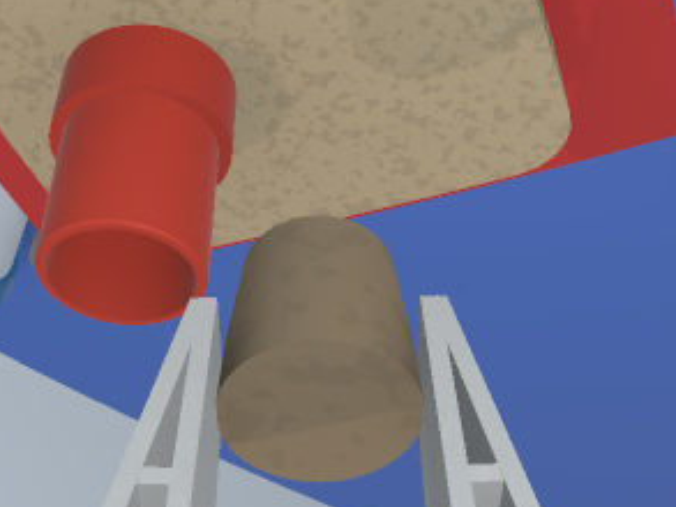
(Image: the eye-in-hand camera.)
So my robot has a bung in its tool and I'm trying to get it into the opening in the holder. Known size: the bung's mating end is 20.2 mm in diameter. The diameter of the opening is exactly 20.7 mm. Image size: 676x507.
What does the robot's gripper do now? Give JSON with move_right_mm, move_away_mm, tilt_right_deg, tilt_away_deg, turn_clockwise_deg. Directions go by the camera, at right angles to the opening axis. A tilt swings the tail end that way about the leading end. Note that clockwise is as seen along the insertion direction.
{"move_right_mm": -24.8, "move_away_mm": 16.8, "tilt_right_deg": 1, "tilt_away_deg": 14, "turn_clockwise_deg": 0}
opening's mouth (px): [120, 277]
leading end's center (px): [318, 275]
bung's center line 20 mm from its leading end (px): [319, 395]
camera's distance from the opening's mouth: 15.4 cm
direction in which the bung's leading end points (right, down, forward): [0.00, -0.42, 0.91]
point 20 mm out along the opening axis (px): [102, 404]
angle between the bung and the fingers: 0°
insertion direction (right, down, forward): [0.01, -0.62, 0.78]
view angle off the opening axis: 54°
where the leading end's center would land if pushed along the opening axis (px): [318, 214]
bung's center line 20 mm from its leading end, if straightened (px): [318, 422]
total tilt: 14°
